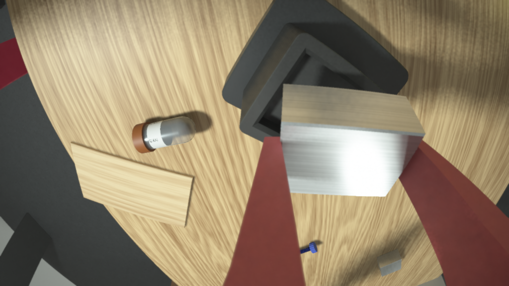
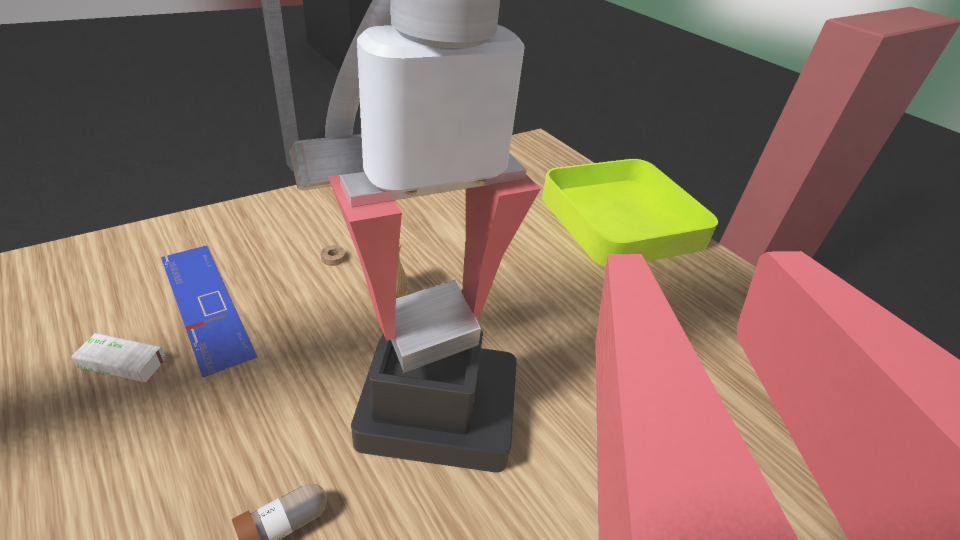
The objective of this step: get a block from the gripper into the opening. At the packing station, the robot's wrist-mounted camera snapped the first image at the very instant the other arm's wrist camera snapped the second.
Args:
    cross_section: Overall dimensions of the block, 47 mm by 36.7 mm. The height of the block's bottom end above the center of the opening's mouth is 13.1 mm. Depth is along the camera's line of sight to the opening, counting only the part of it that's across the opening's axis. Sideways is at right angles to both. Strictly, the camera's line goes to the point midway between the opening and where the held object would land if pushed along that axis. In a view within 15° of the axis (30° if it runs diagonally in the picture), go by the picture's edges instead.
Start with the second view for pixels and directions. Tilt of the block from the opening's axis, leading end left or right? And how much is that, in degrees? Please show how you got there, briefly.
Leading end at (430, 333)
20 mm back along its center line: (430, 316)
If it were straight, that would be at (431, 310)
The difference has a component of 1.1 px left
At about 1.74 px/mm, that's 1.1 / 1.74 = 0.6 mm
Its back end leans asin(0.6 / 20) = 2° that way, so its leading end points right
Answer: right, 2°
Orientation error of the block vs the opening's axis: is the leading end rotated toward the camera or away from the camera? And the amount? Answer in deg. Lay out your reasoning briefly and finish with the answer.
If it were straight, the block would be seen about 43° from end-on
It's seen about 29° from end-on
Its back end leans 43 - 29 = 14° toward the camera, so its leading end points away from the camera
Answer: away, 14°
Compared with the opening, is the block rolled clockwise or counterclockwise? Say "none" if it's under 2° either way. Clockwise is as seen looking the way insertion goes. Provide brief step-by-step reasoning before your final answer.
Across its leading end, its midline runs from (394, 346) to (465, 321)
Matched to the opening, that would run from (393, 328) to (468, 338)
So it's rolled about 31° counterclockwise
Answer: counterclockwise
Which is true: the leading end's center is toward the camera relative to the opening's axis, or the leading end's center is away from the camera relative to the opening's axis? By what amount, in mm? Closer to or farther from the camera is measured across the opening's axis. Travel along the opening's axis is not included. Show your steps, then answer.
The second view: leading end at (430, 333), opening at (428, 352)
The first view: leading end at (338, 126), opening at (325, 117)
Let g be the gap along the axis, d the offset away from the second view's camera, and s the offset to the right in the second view
s ≈ 0.6 mm
In the second view it looks 11.4 mm out along the axis: 0.66 g + 0.75 d = 11.4
In the first view it looks 5.7 mm out along the axis: 0.54 g - 0.48 d + 0.69 s = 5.7
Solving: g = 13.1 mm, d = 3.7 mm
Answer: away, 3.7 mm
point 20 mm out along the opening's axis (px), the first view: (337, 142)
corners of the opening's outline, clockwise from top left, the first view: (306, 54), (384, 111), (336, 165), (258, 124)
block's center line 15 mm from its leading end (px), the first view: (343, 154)
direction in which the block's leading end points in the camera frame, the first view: [0.12, -0.72, 0.68]
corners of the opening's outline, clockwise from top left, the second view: (396, 325), (471, 335), (463, 382), (382, 371)
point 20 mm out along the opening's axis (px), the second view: (429, 330)
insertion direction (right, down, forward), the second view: [-0.09, 0.76, 0.64]
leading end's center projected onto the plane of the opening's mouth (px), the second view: (430, 348)
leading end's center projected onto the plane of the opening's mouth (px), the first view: (330, 111)
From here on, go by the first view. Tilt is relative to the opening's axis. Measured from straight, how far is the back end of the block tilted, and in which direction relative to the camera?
6°, away from the camera
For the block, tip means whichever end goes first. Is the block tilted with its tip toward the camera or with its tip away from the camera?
It's tilted 6° with its tip toward the camera.
